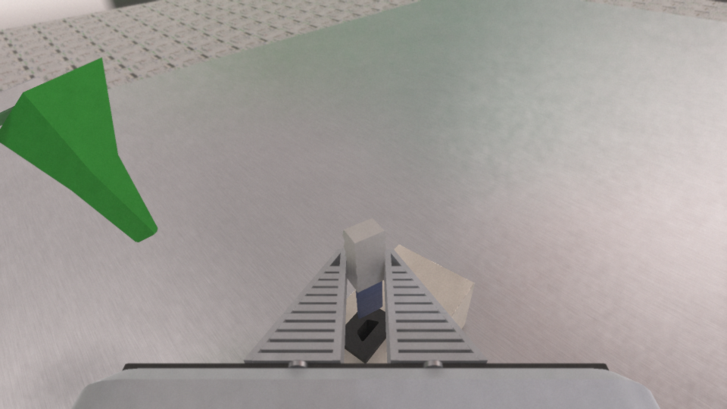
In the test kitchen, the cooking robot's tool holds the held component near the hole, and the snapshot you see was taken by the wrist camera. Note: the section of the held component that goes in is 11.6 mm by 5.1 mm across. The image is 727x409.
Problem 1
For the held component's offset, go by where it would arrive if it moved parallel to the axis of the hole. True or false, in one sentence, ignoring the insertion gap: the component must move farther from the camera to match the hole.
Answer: True, it must move farther from the camera.

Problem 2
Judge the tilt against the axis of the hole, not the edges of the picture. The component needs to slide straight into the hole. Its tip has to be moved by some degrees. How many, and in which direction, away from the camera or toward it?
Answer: 2 degrees, away from the camera.

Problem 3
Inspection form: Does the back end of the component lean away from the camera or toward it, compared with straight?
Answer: The back end leans 2° away from the camera.

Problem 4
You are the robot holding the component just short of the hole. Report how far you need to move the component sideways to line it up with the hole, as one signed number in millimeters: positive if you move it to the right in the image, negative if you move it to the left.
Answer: -1.1 mm

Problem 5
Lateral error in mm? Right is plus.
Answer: 1.1 mm

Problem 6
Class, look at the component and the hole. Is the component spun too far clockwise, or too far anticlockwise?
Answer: clockwise

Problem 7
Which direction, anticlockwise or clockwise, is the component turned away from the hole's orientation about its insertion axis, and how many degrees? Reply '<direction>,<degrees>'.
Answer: clockwise,22

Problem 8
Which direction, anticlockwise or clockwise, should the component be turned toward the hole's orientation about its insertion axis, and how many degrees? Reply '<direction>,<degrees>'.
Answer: anticlockwise,22
